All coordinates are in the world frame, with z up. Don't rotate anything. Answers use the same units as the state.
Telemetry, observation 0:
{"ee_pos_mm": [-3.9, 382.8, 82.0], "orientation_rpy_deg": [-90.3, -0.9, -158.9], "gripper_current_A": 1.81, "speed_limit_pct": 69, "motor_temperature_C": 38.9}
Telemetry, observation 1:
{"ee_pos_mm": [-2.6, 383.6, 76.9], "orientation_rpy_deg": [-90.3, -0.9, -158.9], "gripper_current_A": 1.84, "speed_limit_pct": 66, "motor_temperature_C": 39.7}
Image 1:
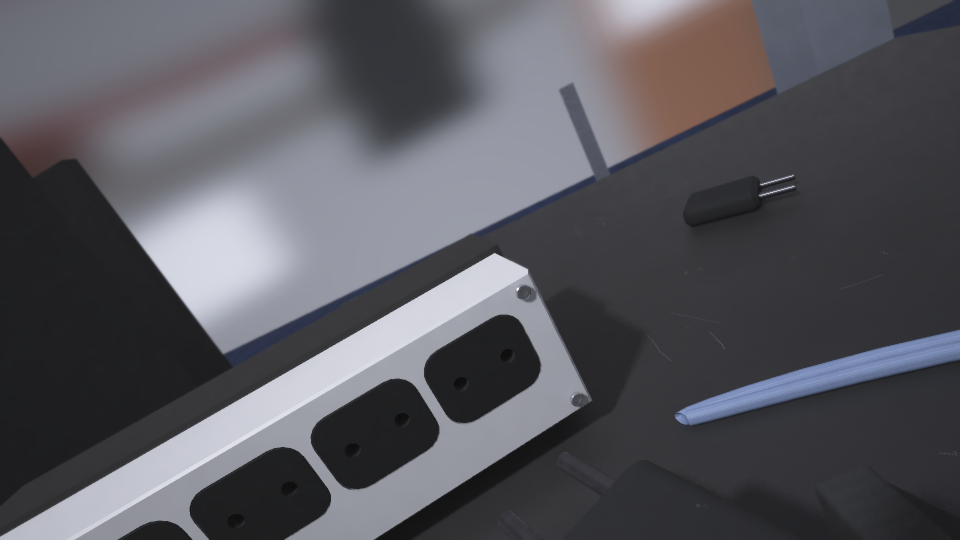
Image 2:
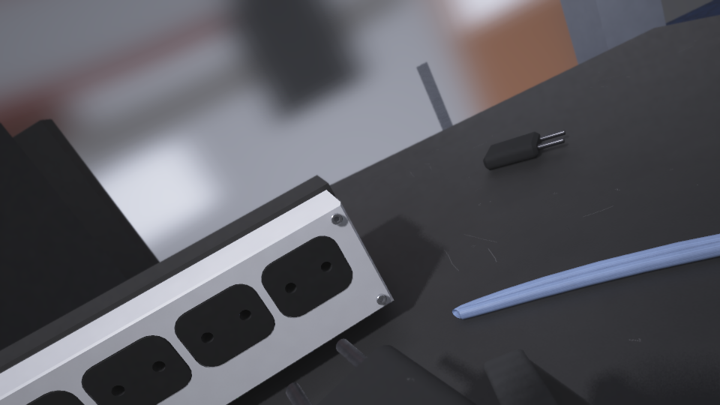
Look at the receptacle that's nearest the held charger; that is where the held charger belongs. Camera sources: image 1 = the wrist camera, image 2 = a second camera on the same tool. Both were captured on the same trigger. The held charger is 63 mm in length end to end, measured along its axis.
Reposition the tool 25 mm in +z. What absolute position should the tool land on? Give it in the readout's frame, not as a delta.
[-2.6, 383.6, 101.9]
